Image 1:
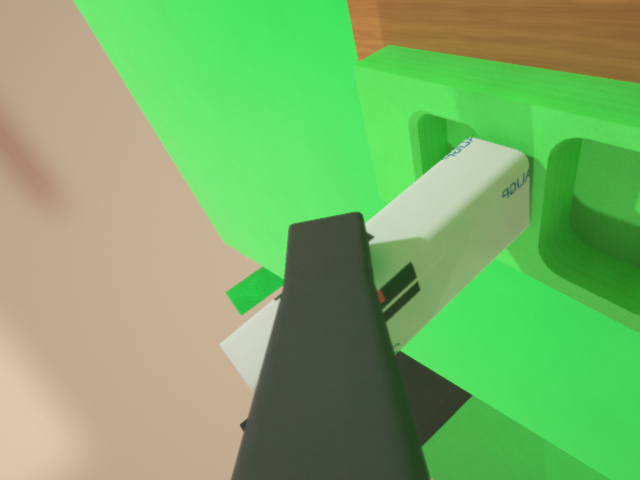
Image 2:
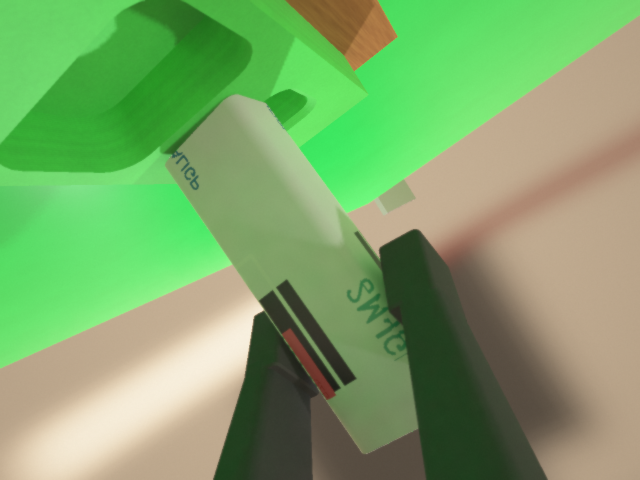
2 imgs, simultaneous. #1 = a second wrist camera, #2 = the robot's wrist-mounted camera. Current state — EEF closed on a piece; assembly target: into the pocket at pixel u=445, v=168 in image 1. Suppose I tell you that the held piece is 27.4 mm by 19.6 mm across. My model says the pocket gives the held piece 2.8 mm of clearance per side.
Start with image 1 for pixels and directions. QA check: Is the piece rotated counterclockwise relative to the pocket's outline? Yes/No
Yes
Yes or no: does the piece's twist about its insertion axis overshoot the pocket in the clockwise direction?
No
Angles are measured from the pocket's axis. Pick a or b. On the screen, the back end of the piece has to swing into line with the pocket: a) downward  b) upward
b
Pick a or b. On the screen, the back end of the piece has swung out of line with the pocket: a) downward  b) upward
a
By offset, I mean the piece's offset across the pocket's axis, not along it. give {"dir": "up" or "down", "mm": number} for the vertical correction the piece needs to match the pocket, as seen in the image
{"dir": "up", "mm": 13.0}
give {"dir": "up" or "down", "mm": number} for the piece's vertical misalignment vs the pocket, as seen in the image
{"dir": "down", "mm": 13.0}
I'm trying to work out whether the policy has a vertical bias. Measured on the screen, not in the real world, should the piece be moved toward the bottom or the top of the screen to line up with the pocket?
Top
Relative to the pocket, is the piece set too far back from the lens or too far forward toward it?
Too far forward toward the lens, 15.4 mm.
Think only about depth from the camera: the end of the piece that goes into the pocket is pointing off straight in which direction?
Toward the camera
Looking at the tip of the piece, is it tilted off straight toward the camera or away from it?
Toward
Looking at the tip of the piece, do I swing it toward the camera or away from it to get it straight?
Away
